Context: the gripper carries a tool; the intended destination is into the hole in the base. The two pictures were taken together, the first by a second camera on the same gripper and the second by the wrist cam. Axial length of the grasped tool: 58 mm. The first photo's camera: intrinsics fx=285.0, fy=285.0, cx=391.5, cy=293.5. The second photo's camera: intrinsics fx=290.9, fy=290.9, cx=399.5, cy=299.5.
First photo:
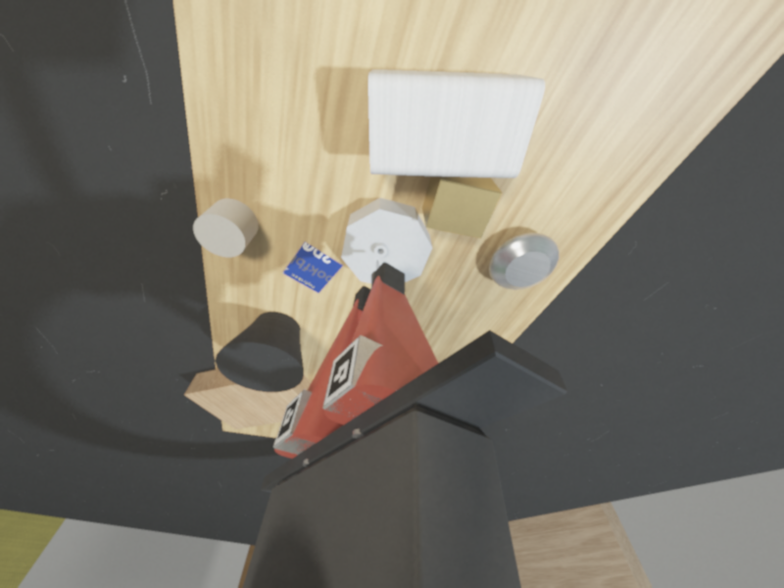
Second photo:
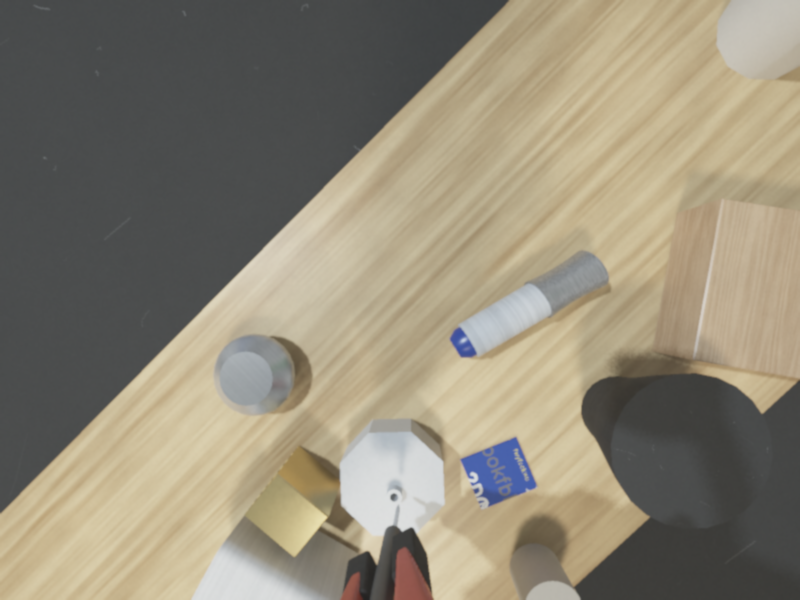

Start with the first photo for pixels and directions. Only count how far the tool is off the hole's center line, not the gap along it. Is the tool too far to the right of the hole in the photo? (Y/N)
N
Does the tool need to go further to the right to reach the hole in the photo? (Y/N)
Y
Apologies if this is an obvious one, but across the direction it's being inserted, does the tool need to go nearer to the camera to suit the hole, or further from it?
nearer
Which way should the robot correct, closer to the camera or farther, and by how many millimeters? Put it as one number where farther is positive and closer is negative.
-2 mm
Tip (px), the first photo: (377, 259)
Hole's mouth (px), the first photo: (380, 251)
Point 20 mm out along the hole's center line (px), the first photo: (379, 269)
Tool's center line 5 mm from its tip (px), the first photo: (377, 263)
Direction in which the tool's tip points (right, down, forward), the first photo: [-0.07, -0.60, 0.80]
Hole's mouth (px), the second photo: (394, 497)
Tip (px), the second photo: (398, 504)
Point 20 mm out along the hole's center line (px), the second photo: (391, 527)
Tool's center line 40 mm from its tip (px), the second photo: (385, 581)
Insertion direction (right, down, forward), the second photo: [0.04, 0.00, 1.00]
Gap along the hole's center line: 6 mm
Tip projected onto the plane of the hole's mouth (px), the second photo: (399, 495)
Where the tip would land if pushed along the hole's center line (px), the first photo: (377, 254)
